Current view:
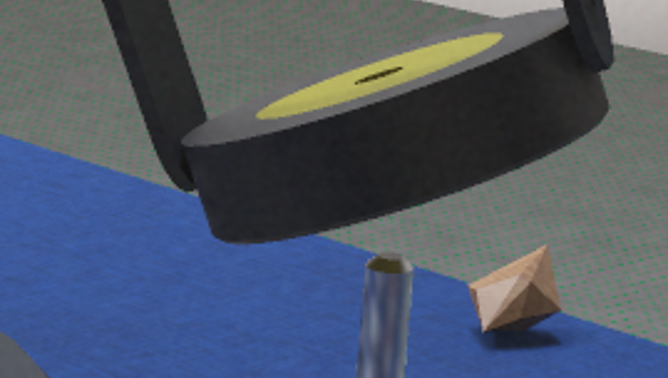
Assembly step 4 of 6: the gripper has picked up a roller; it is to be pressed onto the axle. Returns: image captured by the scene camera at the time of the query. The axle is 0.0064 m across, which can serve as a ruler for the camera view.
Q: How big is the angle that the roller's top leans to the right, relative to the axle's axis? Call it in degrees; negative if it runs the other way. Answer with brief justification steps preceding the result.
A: Bottom at (410, 173)
10 mm back along its center line: (387, 101)
If it were straight, that would be at (416, 98)
The difference has a component of 29.5 px to the left
At about 7.72 px/mm, that's 29.5 / 7.72 = 3.8 mm
Its top leans asin(3.8 / 10) = 22° that way, so its bottom points to the right
Answer: -22
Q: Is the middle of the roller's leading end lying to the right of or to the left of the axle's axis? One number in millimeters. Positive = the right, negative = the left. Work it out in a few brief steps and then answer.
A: Bottom at (410, 173), axle at (390, 255)
Gap along the axis ≈ 10.3 mm
Pushed straight on, it lands at (403, 250)
Its miss has a component of 12.9 px to the right
Scale that way ≈ 7.63 px/mm
Offset = 12.9 / 7.63 = 1.7 mm
Answer: 1.7
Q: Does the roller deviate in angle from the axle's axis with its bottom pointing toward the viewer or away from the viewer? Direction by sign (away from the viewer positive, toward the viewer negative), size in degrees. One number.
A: -4
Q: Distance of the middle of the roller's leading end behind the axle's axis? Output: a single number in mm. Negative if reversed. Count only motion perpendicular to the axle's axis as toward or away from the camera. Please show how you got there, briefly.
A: Bottom at (410, 173), axle at (390, 255)
Gap along the axis ≈ 10.3 mm
Pushed straight on, it lands at (403, 250)
Its miss has a component of 7.0 px away from the viewer
Scale that way ≈ 2.02 px/mm
Offset = 7.0 / 2.02 = 3.5 mm
Answer: 3.5
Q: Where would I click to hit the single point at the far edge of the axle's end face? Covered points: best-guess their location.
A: (390, 252)
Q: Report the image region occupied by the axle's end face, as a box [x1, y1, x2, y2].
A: [377, 252, 403, 259]
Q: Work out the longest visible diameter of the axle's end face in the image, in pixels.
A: 26 px
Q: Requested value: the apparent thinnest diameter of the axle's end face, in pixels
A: 7 px
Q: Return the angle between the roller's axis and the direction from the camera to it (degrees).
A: 81°
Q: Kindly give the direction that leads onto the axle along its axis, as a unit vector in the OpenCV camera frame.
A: [-0.06, 0.95, 0.30]
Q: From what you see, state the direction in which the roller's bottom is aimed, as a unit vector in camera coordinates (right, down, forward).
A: [0.32, 0.93, 0.19]
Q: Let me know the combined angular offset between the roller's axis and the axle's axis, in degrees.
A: 23°
